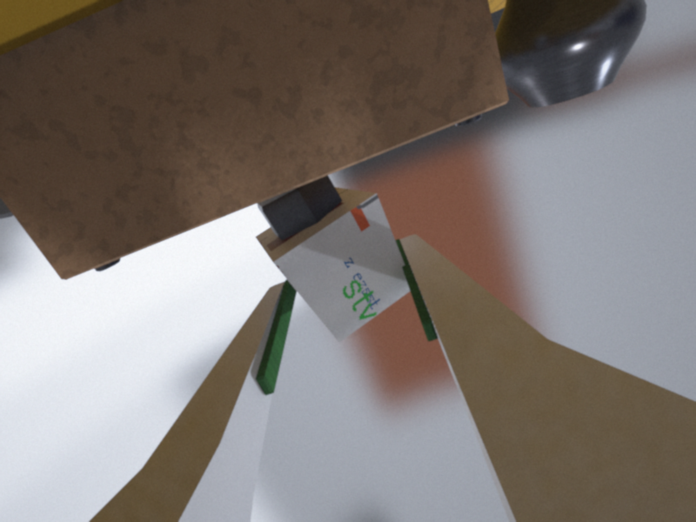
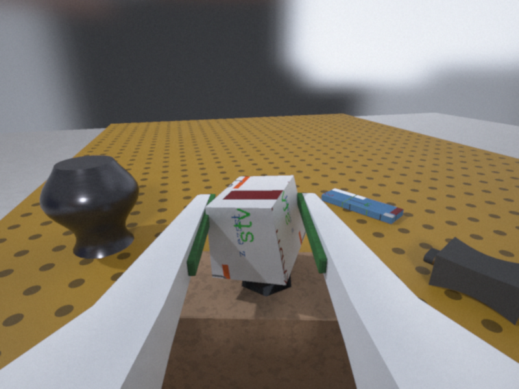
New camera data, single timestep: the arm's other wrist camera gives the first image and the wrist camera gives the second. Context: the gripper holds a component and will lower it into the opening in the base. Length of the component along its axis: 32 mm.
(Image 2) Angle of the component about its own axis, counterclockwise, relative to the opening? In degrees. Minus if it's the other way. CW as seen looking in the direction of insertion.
-17
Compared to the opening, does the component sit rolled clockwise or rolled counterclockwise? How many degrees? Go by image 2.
Clockwise, 17°
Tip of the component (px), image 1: (288, 186)
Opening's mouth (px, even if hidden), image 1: (283, 177)
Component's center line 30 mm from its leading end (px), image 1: (353, 291)
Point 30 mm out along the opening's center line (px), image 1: (334, 291)
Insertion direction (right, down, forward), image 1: [-0.36, -0.86, -0.37]
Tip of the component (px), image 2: (266, 272)
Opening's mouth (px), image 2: (266, 277)
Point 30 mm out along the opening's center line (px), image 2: (266, 201)
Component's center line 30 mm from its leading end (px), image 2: (253, 195)
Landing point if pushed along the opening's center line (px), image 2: (266, 276)
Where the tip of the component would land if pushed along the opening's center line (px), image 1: (284, 177)
